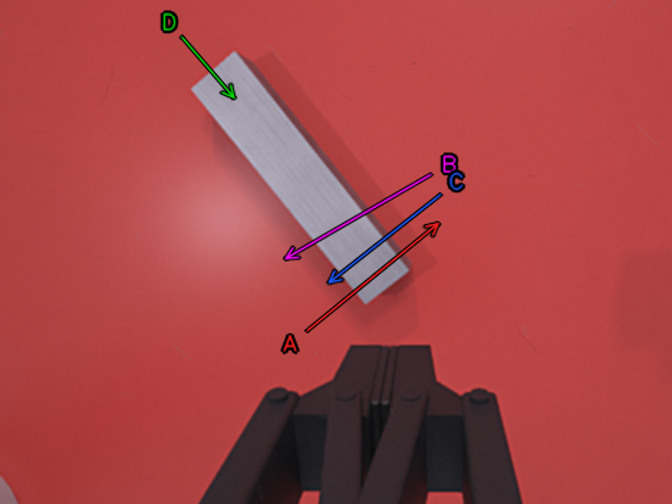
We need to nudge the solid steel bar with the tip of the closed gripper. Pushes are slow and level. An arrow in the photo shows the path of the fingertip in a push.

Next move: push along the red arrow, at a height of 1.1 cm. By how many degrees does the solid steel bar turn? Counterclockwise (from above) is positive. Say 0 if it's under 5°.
41
